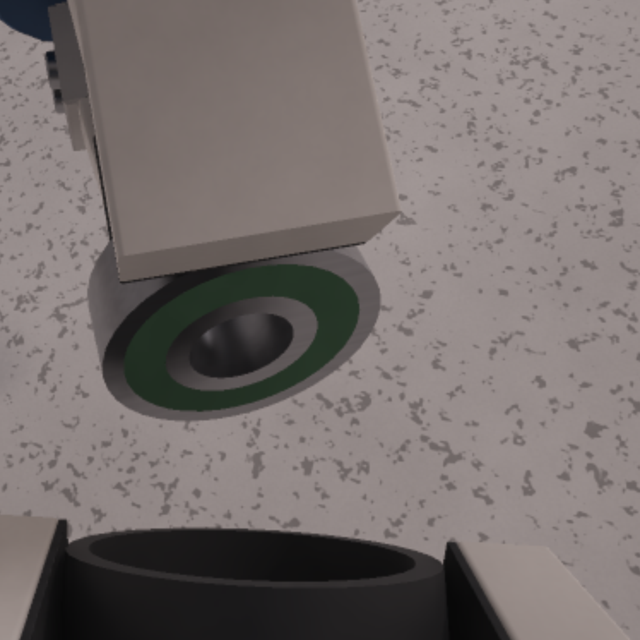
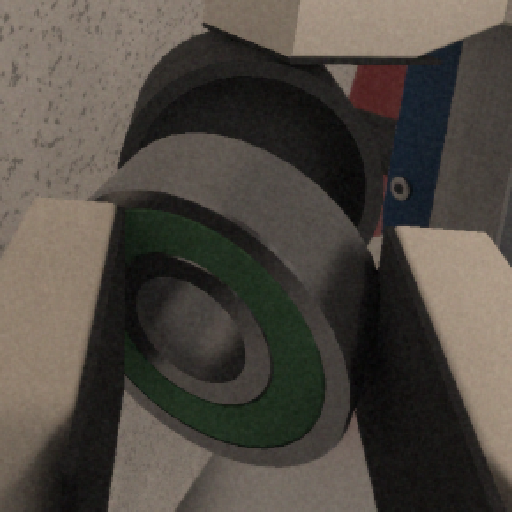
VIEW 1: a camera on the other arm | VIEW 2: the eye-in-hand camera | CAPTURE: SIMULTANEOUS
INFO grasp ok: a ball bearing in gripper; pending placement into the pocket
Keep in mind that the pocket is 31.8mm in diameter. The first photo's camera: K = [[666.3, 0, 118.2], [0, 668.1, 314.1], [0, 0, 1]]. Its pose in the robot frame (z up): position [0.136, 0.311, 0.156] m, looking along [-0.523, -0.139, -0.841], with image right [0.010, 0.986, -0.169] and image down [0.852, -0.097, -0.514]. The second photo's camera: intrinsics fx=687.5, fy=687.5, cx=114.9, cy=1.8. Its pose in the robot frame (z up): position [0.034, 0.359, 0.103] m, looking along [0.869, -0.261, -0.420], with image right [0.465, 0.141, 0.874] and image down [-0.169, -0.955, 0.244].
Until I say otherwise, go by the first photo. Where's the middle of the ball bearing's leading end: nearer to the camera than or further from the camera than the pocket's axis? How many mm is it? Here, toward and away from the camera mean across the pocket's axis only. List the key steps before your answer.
The first photo: leading end at (241, 347), pocket at (244, 549)
The second photo: leading end at (234, 263), pocket at (247, 187)
Let g be the gap along the axis, d the offset away from the first photo's camera, and s the offset to the right in the first photo
s ≈ 0.0 mm
In the first photo it looks 21.2 mm out along the axis: 0.99 g + 0.14 d = 21.2
In the second photo it looks -2.6 mm across the axis (right is positive): -0.94 d + 0.34 s = -2.6
Solving: g = 21.0 mm, d = 2.8 mm
Final answer: 2.8 mm further
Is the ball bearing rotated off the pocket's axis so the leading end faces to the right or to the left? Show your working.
Leading end at (241, 347)
10 mm back along its center line: (216, 280)
If it were straight, that would be at (239, 260)
The difference has a component of 24.1 px to the left
At about 8.64 px/mm, that's 24.1 / 8.64 = 2.8 mm
Its rear end leans asin(2.8 / 10) = 16° that way, so its leading end points to the right
Final answer: Right
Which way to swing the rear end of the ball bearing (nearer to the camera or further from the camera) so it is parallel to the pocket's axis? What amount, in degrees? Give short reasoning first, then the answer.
If it were straight, the ball bearing would be seen about 98° from end-on
It's seen about 122° from end-on
Its rear end leans 122 - 98 = 24° further from the camera, so its leading end points nearer to the camera
Final answer: 24° nearer
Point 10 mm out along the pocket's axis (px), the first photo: (243, 449)
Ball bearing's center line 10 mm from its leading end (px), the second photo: (191, 326)
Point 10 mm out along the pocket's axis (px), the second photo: (252, 221)
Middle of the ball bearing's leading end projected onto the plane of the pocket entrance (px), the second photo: (227, 183)
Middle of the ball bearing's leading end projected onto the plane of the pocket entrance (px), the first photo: (244, 546)
